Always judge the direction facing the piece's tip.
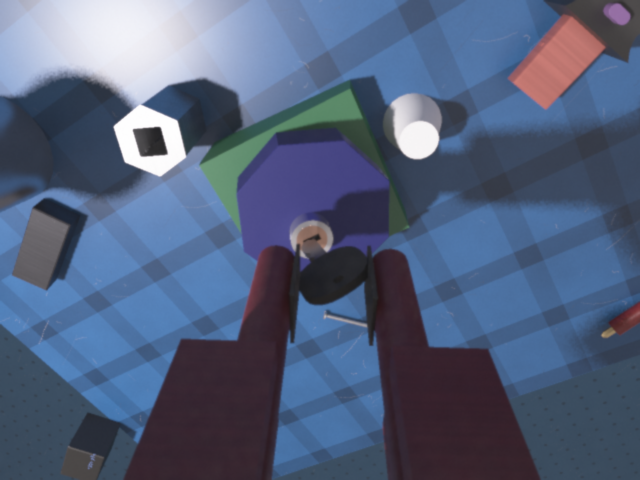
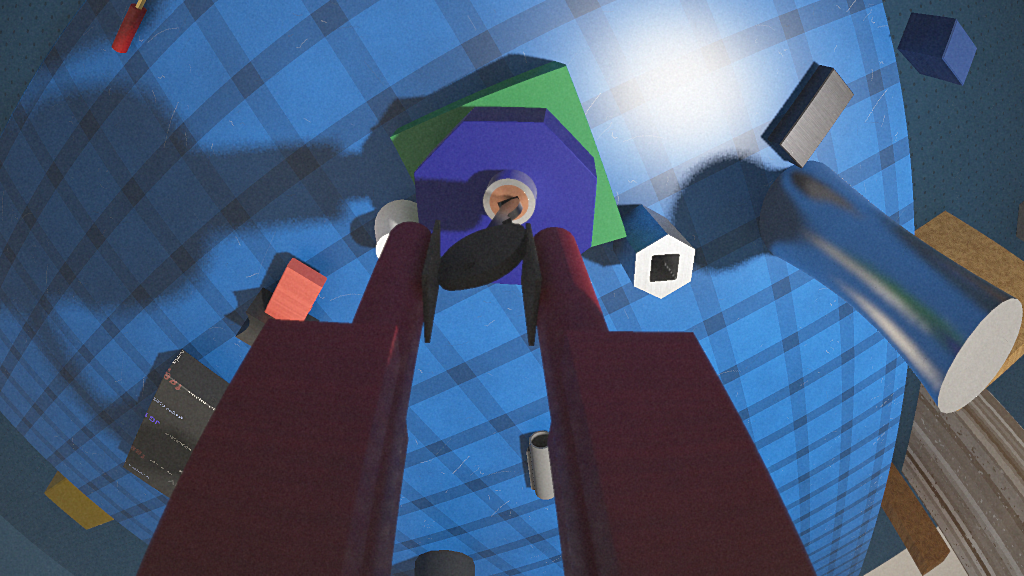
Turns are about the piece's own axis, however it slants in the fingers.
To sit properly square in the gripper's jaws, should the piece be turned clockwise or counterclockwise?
Counterclockwise
